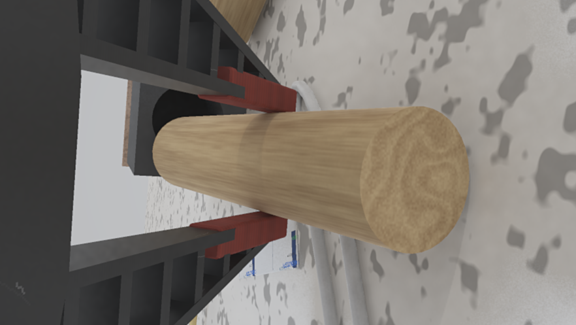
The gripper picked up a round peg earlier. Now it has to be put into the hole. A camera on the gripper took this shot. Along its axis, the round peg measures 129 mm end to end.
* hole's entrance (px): (188, 120)
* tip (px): (187, 152)
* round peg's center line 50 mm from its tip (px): (241, 158)
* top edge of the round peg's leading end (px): (186, 117)
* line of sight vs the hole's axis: 9 degrees
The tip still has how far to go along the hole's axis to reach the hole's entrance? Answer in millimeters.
Unclear from nearly end-on: probably 0 to 7 mm. A side view would settle it.
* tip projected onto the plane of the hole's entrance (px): (185, 151)
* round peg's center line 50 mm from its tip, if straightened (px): (212, 163)
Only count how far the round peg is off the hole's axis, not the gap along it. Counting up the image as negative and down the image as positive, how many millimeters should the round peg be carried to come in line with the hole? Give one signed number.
-13 mm
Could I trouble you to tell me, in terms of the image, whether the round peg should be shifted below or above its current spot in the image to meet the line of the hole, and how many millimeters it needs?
Above, 13 mm
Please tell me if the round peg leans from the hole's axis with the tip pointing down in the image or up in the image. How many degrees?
down, 1 degree
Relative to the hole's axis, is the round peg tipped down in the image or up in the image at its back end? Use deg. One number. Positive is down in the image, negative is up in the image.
-1
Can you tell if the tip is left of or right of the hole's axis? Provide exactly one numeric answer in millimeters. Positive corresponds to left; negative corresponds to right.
1
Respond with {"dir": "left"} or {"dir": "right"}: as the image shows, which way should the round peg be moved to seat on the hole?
{"dir": "right"}
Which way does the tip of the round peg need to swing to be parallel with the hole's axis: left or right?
right
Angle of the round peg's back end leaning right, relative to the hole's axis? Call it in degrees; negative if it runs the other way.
11
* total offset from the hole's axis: 13 mm
